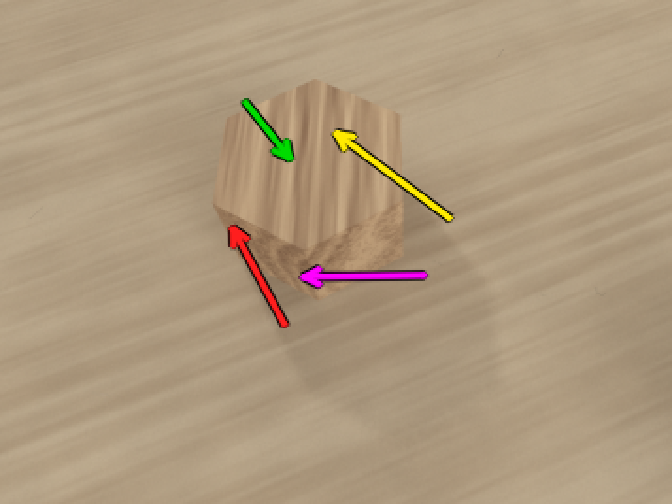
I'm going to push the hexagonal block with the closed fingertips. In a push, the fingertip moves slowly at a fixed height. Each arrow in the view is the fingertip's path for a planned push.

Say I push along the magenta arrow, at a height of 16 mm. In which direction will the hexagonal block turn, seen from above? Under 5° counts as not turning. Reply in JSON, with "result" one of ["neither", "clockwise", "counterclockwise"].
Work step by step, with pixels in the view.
The push goes from (423, 275) to (304, 277).
In the view, it goes mostly left.
The center of mass is at (317, 189).
The push's line passes below the center of mass.
Pushing left, below the center of mass, turns it clockwise.
Answer: {"result": "clockwise"}
